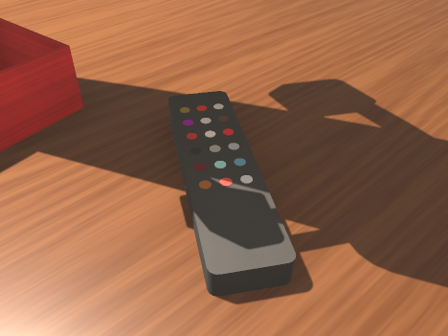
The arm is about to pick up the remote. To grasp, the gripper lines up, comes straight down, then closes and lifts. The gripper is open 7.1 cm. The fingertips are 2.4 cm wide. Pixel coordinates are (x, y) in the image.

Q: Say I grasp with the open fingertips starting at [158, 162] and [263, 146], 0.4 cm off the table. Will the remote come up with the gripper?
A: Yes.
